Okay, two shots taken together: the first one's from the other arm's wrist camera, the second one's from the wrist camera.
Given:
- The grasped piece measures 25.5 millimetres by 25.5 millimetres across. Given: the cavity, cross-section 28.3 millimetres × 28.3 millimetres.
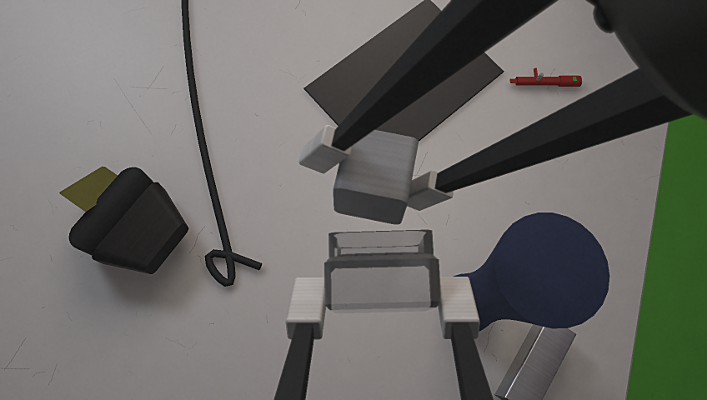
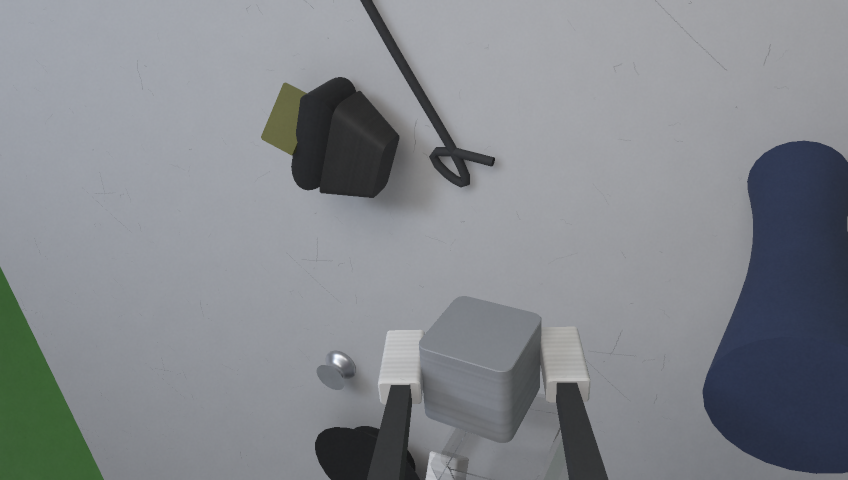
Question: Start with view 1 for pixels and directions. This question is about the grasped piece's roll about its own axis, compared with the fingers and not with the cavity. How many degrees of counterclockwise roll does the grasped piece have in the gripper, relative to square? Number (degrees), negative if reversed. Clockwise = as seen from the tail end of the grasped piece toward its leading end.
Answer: -25
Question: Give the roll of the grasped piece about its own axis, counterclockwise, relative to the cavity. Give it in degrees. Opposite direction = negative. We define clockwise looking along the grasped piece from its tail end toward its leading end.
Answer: +2
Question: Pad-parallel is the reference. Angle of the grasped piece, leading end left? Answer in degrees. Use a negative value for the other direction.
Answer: 0
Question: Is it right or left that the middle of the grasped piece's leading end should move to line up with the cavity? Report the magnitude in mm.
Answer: right, 3 mm
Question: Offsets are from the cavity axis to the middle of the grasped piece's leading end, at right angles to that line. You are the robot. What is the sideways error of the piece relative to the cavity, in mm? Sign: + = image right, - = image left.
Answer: -3 mm
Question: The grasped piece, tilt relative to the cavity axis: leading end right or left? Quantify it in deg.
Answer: left, 13°
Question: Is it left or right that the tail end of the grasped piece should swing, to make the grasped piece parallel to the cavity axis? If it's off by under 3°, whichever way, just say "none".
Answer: left
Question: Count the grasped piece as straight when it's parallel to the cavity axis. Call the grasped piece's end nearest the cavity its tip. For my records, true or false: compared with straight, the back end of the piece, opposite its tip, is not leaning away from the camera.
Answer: False
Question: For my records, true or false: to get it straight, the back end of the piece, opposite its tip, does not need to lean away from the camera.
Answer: True
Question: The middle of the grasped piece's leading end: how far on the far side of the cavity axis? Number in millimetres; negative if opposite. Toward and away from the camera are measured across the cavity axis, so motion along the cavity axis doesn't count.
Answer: +1
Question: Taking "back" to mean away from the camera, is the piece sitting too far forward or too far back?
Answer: too far back
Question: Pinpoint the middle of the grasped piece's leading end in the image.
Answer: [368, 207]
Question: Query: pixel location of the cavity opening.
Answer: [379, 239]
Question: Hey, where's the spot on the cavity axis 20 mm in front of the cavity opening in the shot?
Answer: [377, 184]
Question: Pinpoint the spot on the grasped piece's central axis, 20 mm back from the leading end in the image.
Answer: [379, 157]
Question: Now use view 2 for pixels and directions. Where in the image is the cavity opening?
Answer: [503, 433]
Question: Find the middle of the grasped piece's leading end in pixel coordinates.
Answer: [483, 399]
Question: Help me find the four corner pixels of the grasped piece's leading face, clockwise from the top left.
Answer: [462, 359], [542, 383], [508, 447], [420, 416]
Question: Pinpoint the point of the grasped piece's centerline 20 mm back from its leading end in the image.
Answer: [481, 342]
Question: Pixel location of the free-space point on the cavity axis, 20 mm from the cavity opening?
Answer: [484, 382]
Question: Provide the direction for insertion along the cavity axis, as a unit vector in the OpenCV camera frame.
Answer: [0.31, 0.83, 0.46]
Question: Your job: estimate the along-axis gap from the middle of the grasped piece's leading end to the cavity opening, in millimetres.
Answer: 12 mm
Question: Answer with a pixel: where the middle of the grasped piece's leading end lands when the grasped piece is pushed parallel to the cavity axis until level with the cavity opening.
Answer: [494, 428]
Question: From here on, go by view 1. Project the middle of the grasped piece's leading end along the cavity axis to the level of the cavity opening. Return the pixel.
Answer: [369, 240]
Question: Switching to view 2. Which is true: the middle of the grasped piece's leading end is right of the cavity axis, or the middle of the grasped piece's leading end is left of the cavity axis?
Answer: left
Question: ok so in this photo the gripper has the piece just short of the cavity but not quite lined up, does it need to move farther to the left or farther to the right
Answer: farther to the right
